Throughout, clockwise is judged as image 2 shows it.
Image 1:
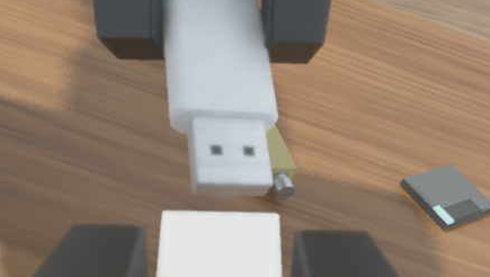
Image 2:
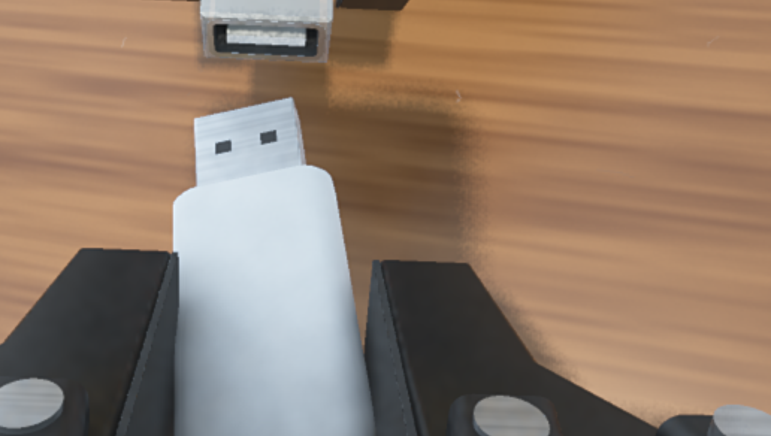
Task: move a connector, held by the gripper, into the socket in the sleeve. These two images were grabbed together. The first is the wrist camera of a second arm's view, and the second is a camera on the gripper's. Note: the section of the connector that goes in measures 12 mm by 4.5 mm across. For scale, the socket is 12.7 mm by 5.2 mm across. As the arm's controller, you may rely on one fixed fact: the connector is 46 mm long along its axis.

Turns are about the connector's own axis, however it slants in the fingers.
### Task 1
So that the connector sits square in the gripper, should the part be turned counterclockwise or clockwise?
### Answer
clockwise
